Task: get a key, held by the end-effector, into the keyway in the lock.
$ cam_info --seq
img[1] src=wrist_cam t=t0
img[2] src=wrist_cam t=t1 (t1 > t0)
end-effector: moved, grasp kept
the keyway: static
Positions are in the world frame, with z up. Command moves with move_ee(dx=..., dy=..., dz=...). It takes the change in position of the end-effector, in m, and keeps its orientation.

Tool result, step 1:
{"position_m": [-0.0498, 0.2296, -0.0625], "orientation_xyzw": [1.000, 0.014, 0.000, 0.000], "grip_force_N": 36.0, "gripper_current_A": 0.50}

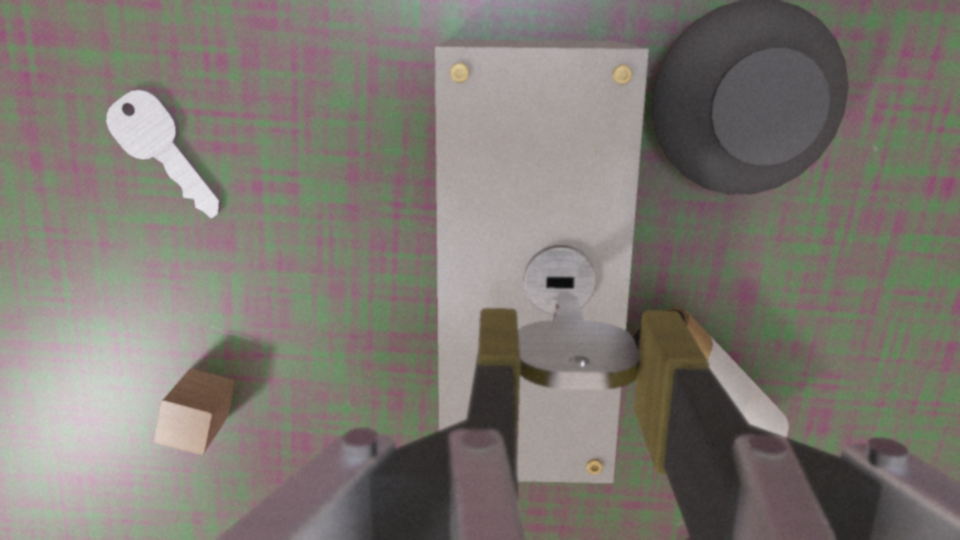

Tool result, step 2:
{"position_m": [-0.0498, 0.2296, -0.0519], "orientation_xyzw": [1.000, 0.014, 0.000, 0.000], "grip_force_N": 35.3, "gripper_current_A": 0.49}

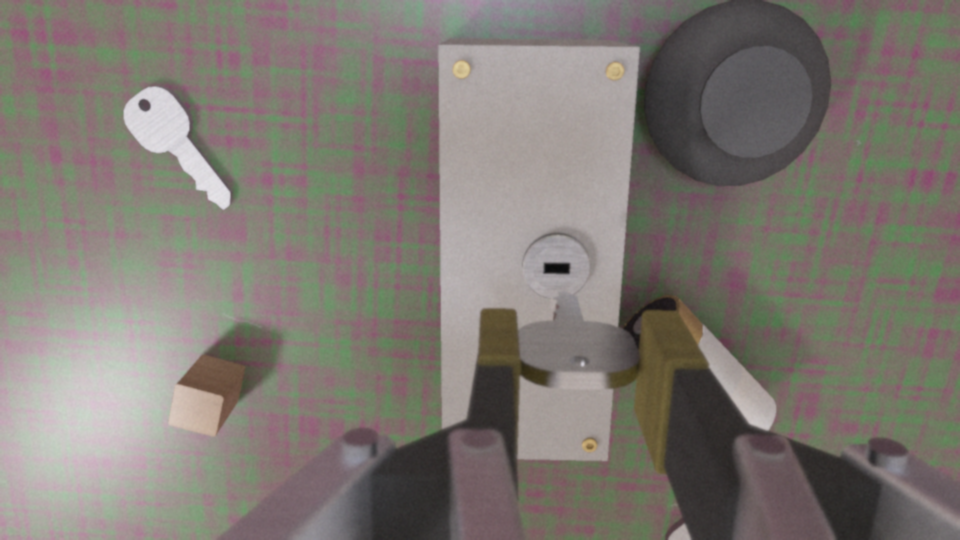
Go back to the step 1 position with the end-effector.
move_ee(dx=0.0000, dy=0.0000, dz=-0.0106)
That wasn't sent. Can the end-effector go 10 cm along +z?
move_ee(dx=0.0000, dy=0.0000, dz=0.1000)
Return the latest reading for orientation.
[1.000, 0.014, 0.000, 0.000]
